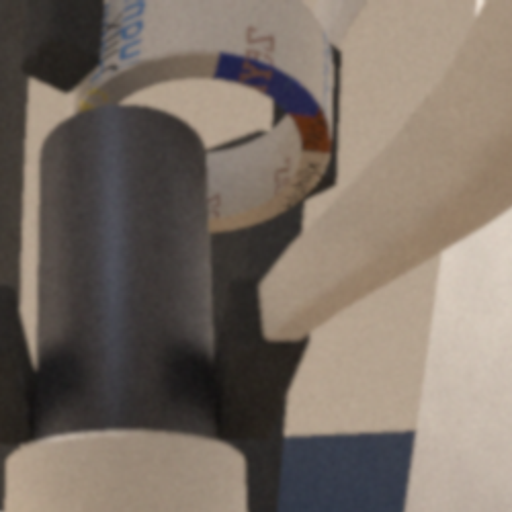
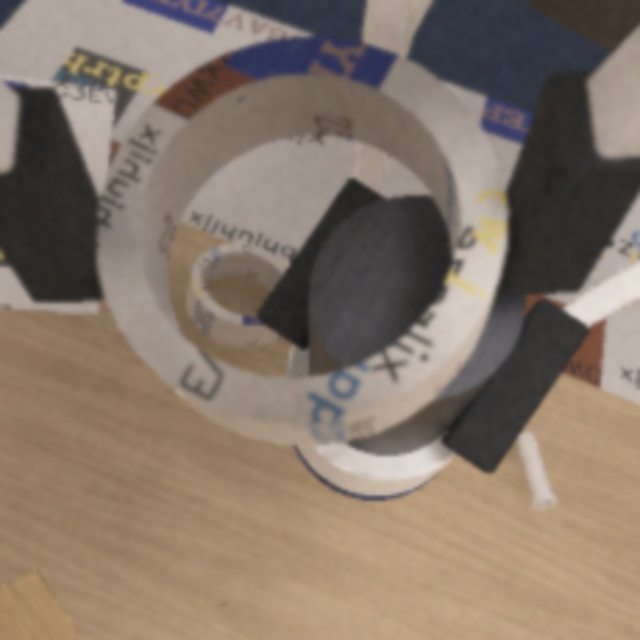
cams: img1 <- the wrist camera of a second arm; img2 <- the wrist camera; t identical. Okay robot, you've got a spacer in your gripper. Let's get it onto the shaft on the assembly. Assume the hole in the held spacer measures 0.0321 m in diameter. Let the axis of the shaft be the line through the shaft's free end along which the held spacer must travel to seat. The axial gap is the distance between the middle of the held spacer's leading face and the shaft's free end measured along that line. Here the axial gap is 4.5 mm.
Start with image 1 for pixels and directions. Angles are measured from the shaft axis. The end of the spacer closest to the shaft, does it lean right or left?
It leans left.
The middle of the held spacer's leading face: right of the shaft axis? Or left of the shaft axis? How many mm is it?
right, 11 mm
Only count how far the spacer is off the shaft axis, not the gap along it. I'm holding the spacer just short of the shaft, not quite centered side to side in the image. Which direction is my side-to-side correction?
Leftward.
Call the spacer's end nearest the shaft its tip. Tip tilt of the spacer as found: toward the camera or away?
As found, the tip is tilted 2.7° toward the camera.
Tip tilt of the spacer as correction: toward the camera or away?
As correction, the tip should be tilted 2.7° away from the camera.
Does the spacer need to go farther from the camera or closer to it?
Closer to the camera, by 6 mm.
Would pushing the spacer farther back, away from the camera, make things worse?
Yes
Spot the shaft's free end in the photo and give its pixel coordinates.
(123, 163)
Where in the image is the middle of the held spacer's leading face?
(196, 158)
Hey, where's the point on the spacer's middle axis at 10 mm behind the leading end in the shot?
(199, 104)
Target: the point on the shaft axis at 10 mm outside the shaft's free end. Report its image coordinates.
(122, 103)
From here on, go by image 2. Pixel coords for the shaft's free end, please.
(416, 294)
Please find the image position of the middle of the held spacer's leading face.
(307, 266)
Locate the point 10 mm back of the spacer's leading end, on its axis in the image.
(299, 234)
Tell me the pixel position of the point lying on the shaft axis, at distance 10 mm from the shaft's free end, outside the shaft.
(426, 266)
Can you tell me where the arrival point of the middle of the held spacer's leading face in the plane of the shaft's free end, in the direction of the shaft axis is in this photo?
(307, 278)
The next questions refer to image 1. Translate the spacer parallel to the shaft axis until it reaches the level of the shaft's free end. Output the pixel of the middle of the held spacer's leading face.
(197, 184)
